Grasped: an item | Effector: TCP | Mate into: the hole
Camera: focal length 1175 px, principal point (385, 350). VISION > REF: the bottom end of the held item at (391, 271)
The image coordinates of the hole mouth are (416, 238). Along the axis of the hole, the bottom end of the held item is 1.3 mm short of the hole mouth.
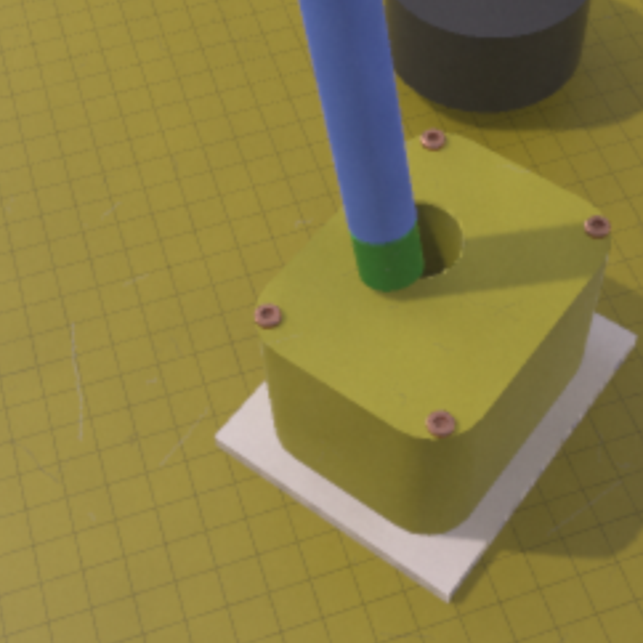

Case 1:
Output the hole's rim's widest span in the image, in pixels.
95
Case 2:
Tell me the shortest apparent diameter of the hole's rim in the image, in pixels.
75
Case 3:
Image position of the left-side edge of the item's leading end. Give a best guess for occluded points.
(363, 273)
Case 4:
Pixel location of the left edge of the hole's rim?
(368, 237)
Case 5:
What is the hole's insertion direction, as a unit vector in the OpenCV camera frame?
[0.01, 0.53, 0.85]
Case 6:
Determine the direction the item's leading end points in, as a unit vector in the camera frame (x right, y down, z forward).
[0.13, 0.65, 0.75]
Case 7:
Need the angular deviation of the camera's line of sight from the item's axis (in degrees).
45
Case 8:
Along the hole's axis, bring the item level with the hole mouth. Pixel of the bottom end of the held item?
(391, 274)
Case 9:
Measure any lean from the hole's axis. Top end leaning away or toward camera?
away
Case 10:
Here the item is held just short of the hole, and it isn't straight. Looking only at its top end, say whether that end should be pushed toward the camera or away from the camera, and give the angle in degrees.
Toward the camera, 8°
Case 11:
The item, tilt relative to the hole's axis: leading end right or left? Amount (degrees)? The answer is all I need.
7 deg right
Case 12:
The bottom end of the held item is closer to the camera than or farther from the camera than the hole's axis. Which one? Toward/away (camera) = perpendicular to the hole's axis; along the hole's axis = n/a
closer
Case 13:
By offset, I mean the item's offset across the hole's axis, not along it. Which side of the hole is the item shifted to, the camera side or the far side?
The camera side, 10 mm.
